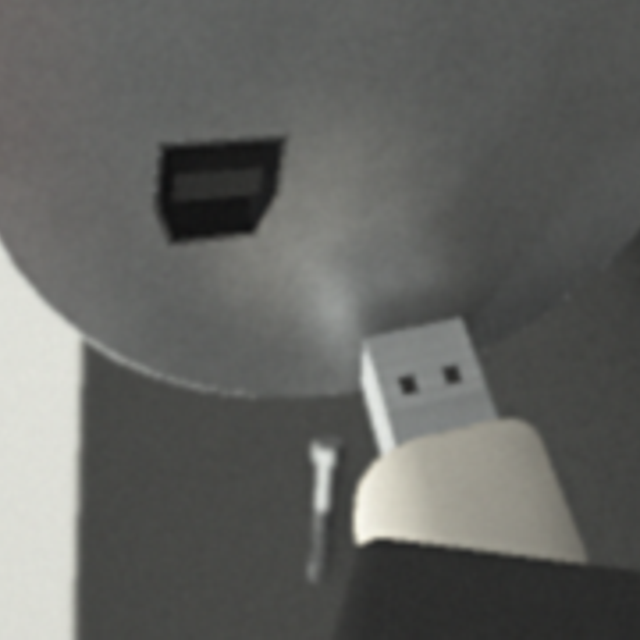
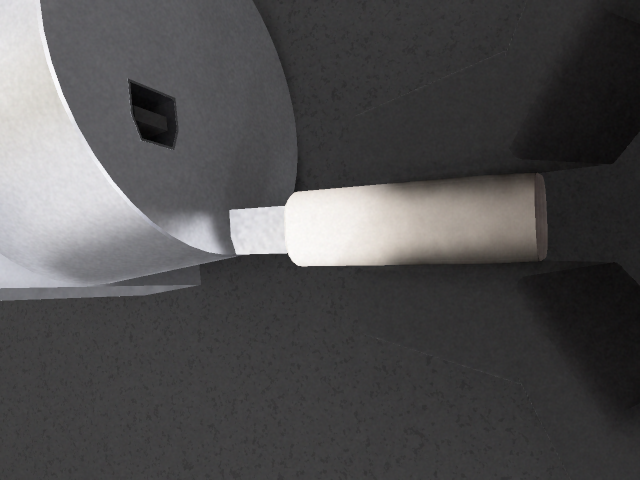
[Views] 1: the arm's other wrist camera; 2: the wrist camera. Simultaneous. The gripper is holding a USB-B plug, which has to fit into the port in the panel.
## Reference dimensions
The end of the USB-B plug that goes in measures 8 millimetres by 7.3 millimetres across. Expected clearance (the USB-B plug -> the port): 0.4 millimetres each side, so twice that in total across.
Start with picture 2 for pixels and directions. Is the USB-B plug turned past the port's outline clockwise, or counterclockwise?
counterclockwise

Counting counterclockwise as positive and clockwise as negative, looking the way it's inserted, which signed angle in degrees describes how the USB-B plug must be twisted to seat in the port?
-5.9°

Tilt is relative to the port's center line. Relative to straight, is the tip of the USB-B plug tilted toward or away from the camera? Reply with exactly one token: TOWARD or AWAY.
AWAY

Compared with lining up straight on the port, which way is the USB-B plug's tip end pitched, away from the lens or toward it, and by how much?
Away from the lens, 3.1°

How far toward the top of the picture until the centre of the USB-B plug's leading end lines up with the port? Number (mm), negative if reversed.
21.0

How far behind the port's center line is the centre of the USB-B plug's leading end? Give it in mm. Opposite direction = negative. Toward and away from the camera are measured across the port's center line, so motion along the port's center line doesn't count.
10.1

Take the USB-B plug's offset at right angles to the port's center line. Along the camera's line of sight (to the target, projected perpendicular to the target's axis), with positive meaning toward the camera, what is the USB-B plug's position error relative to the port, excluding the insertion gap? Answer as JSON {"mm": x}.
{"mm": -10.1}

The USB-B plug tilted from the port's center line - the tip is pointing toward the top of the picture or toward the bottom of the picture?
Up

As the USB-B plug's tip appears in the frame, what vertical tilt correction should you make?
Tip tilted down
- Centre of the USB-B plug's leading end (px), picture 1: (409, 358)
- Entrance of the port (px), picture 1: (219, 190)
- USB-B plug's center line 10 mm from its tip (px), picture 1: (440, 457)
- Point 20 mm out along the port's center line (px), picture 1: (265, 359)
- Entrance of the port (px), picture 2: (155, 116)
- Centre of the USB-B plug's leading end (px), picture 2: (244, 231)
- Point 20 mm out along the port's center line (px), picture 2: (268, 73)
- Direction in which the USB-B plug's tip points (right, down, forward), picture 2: [-0.88, 0.03, 0.47]
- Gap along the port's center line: 1.7 mm
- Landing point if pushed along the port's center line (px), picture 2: (236, 233)
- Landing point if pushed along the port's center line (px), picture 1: (404, 345)

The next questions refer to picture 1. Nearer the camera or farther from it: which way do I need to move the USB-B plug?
Nearer the camera.

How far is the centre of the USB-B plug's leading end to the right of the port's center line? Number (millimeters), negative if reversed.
9.2

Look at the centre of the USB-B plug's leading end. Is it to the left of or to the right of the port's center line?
Right
